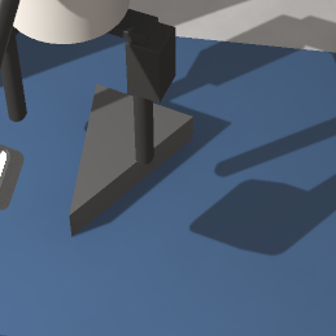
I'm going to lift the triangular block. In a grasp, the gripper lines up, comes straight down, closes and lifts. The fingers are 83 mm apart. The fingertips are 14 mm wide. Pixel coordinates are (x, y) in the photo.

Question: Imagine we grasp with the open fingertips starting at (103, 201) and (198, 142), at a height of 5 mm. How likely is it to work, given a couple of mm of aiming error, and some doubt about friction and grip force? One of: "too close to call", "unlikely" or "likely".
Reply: unlikely
